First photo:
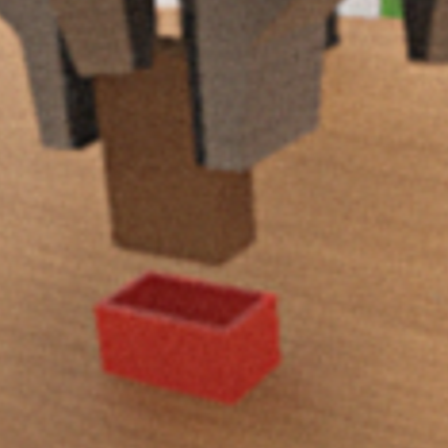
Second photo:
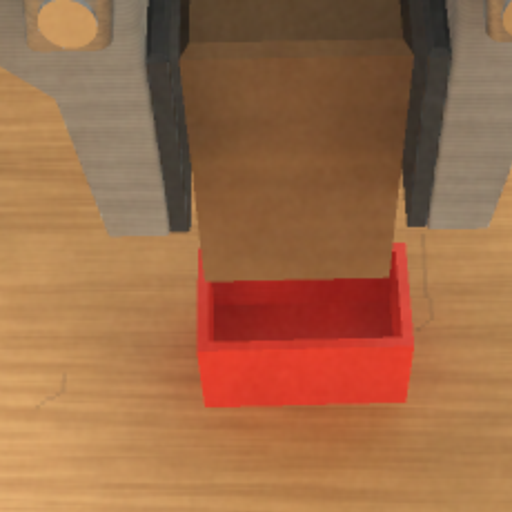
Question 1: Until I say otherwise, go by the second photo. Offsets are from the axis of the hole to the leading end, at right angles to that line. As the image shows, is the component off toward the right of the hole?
No
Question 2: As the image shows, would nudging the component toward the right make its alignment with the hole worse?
No
